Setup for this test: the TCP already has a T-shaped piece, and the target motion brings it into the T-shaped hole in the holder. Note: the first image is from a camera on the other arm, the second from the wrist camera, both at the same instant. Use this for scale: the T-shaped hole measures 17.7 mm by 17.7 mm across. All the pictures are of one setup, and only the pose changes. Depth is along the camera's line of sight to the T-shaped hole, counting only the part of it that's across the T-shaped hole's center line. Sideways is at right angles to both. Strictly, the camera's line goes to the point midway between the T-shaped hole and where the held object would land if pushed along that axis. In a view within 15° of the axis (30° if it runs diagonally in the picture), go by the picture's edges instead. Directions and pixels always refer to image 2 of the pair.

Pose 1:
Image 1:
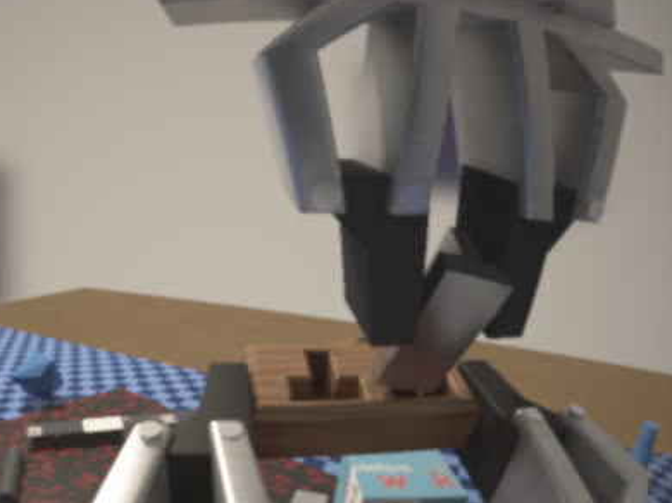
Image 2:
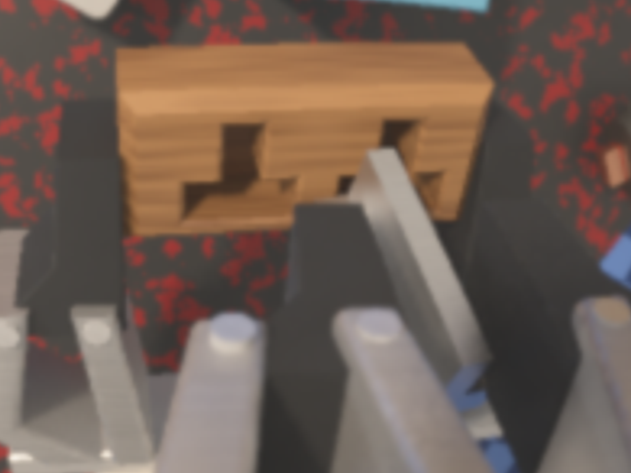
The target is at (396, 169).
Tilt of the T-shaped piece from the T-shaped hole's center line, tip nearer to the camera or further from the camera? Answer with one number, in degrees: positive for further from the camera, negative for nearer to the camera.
-16

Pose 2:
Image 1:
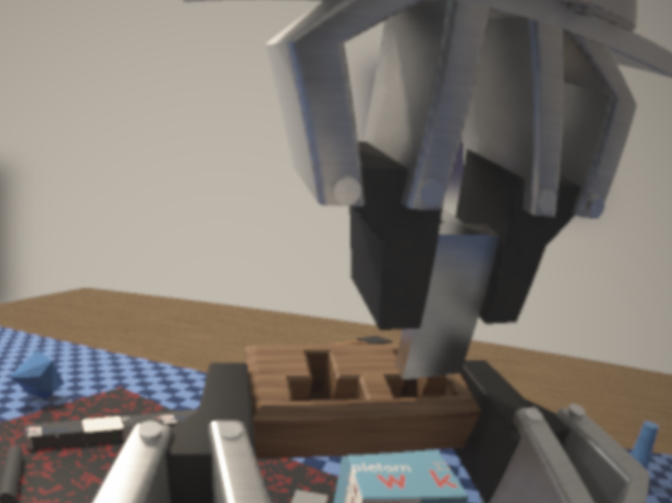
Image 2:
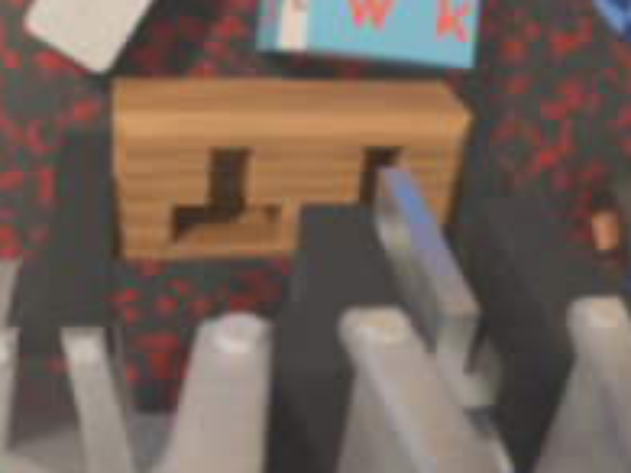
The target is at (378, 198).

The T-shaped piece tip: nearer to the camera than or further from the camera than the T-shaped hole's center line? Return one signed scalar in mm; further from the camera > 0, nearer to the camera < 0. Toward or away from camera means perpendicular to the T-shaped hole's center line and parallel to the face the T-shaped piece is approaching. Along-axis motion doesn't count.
-0.3

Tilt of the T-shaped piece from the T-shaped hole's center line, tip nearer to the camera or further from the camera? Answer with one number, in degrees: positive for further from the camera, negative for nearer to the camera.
+2

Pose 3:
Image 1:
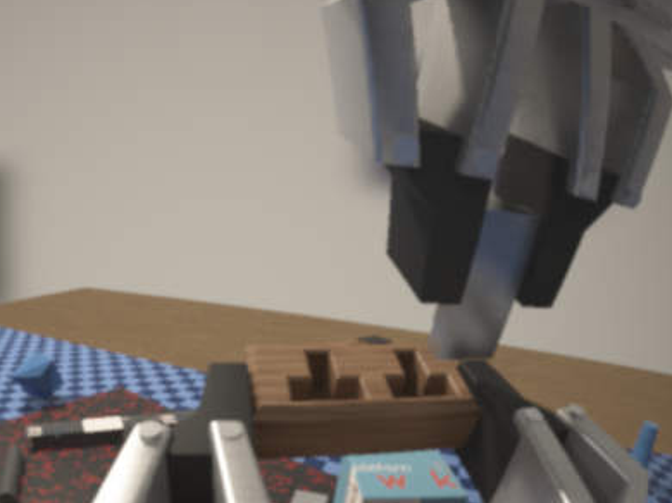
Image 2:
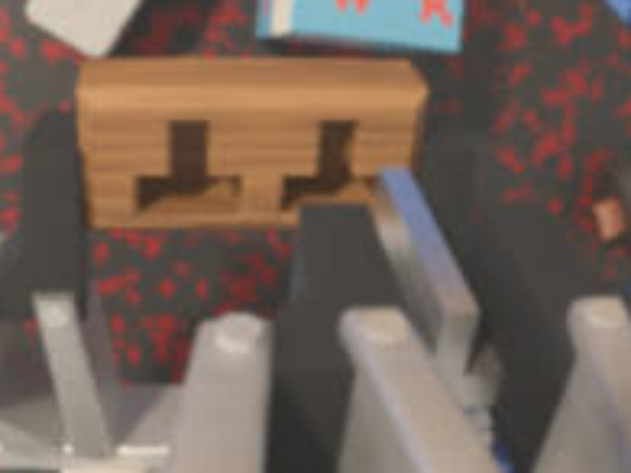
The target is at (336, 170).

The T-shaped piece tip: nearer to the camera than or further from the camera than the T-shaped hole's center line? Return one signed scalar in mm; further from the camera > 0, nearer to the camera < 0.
+3.9

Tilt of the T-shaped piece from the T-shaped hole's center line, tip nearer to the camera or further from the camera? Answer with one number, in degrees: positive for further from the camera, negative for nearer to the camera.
0

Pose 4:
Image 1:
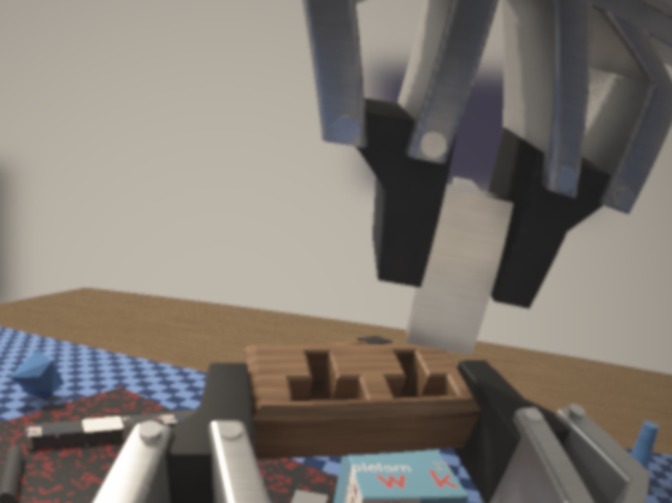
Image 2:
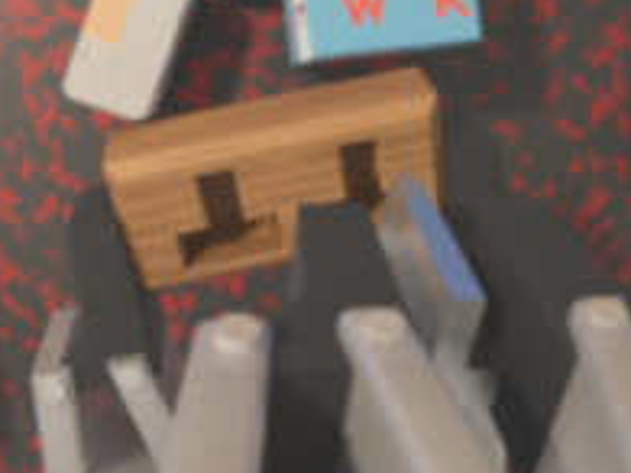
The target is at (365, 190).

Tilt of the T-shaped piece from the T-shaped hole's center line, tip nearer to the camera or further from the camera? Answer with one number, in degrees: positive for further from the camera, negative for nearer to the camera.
+3

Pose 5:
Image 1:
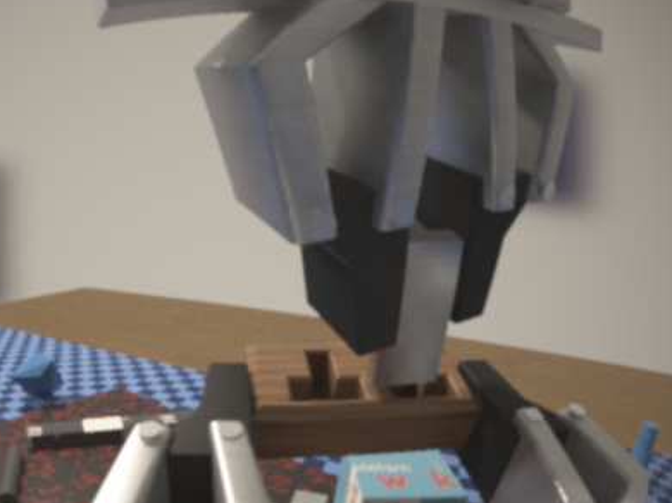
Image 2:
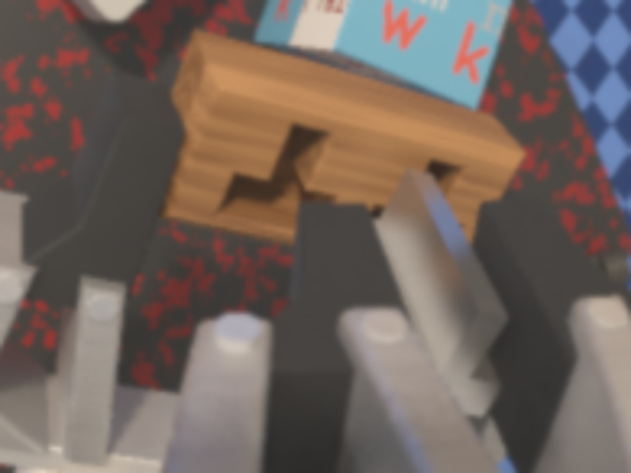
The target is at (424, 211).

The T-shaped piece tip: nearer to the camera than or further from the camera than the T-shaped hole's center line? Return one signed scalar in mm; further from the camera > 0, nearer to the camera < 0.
-5.3

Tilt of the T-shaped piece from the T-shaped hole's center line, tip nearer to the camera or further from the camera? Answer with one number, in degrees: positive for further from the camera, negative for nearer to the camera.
+5

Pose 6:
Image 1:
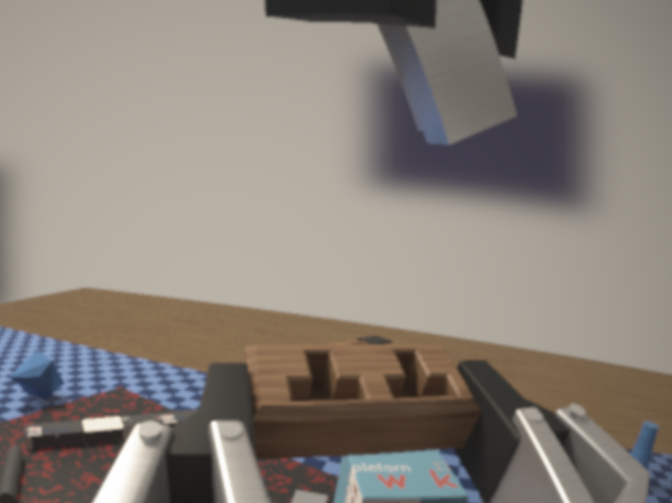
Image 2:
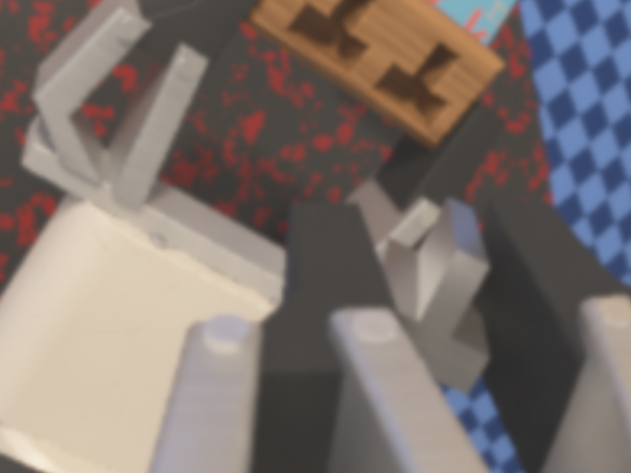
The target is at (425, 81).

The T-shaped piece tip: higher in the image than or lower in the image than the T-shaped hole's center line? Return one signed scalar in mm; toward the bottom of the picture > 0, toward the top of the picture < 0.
+3.0

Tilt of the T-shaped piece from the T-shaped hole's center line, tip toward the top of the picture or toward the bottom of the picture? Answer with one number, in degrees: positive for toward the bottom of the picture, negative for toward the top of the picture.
+19
